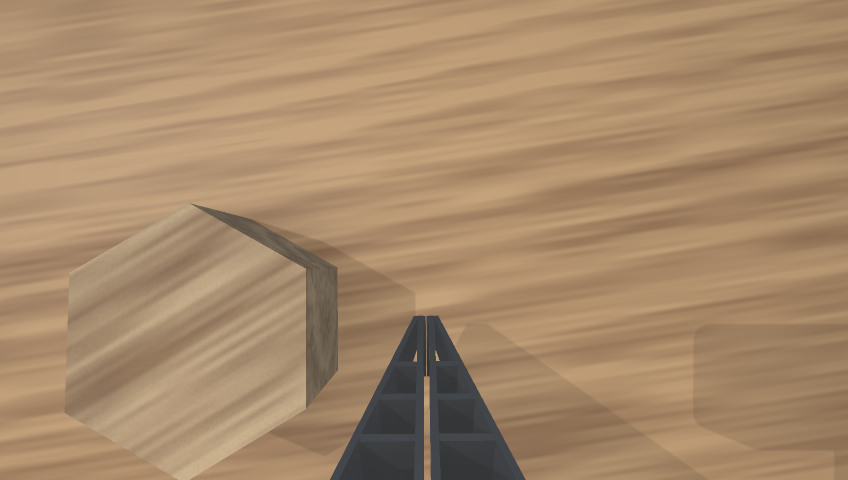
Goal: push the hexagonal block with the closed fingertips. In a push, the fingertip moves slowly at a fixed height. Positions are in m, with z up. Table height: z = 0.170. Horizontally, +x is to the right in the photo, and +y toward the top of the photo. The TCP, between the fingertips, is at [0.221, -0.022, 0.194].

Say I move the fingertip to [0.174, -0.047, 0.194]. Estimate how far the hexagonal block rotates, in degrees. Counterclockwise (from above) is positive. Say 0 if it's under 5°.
-23

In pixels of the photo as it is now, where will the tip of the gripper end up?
[283, 405]

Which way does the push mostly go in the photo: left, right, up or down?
left

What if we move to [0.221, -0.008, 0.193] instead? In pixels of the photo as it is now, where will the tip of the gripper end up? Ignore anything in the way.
[426, 284]
